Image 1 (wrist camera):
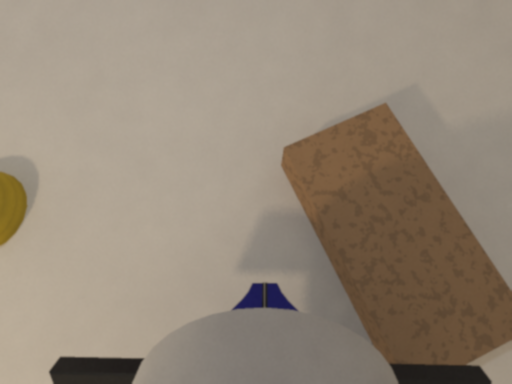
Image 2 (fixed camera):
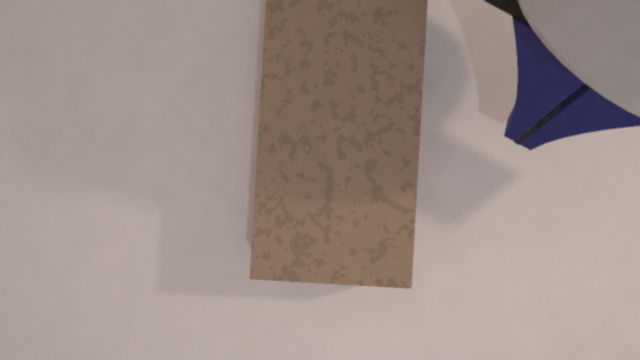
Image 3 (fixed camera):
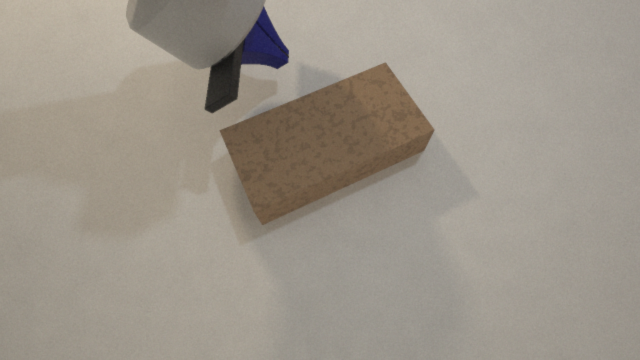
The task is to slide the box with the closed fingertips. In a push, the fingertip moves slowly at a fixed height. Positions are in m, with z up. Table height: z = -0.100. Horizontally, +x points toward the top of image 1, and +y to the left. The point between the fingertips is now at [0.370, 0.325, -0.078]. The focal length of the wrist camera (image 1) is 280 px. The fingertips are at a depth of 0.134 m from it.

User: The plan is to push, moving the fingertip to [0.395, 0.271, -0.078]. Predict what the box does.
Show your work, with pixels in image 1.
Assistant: The push goes from [264, 291] to [372, 237].
In image 1, it goes mostly right.
The center of mass is at [385, 232]. Projected to the push's height, it's at [392, 230].
The push's line passes through the center of mass.
Pushing right, through the center of mass, slides it with almost no turn.
Answer: It slides along with almost no turn.

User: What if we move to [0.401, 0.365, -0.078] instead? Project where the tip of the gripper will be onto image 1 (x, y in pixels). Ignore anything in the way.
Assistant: [185, 225]
